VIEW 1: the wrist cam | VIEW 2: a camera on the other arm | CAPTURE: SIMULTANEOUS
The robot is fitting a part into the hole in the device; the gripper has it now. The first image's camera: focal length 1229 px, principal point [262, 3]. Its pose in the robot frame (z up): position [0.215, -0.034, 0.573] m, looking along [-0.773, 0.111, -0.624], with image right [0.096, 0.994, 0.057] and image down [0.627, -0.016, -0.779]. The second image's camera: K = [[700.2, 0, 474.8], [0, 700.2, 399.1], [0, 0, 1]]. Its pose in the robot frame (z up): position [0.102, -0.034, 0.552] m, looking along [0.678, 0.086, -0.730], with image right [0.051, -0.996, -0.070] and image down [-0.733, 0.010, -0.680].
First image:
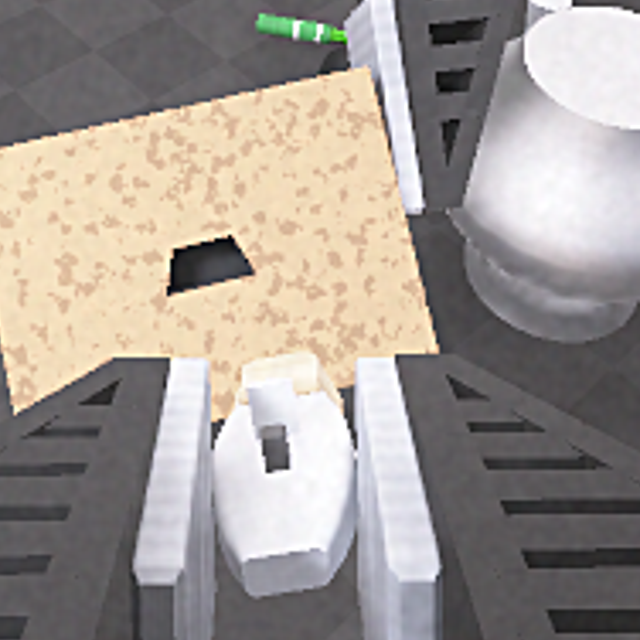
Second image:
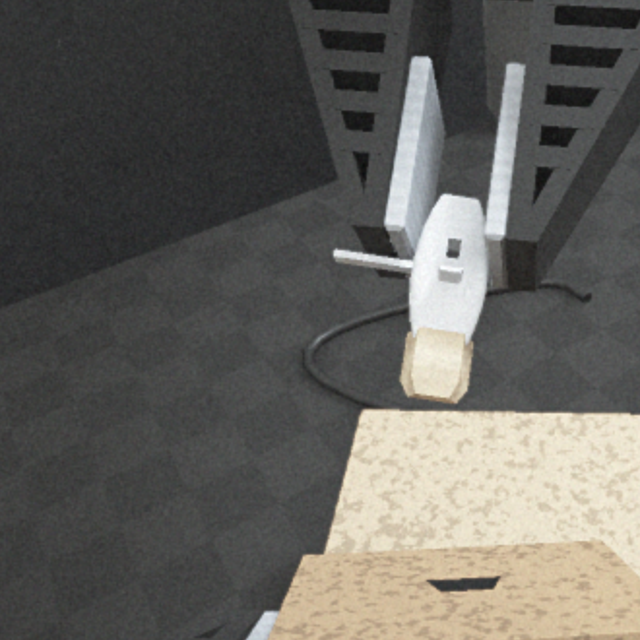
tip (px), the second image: [432, 398]
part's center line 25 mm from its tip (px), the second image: [459, 207]
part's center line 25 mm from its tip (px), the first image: [286, 562]
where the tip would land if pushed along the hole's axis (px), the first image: [256, 342]

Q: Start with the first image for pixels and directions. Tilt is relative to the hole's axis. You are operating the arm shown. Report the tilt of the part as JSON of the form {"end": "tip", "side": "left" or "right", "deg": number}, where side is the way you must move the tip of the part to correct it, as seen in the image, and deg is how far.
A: {"end": "tip", "side": "left", "deg": 6}

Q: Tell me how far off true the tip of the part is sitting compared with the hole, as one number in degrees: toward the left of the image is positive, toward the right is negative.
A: -6°
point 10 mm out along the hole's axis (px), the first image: [214, 269]
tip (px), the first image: [282, 372]
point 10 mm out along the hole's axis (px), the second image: [463, 496]
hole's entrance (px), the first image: [207, 263]

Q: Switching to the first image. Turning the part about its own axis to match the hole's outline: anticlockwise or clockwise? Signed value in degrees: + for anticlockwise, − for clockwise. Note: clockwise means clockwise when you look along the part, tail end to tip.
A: 2
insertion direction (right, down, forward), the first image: [-0.11, 0.16, 0.98]
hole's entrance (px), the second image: [465, 584]
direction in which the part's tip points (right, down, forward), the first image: [0.01, -0.14, 0.99]

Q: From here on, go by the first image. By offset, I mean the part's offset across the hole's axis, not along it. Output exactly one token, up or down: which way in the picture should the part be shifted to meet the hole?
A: up

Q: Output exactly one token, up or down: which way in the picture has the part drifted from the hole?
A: down

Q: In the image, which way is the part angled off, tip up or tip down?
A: Tip up
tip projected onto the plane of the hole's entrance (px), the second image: [435, 562]
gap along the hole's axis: 20.4 mm
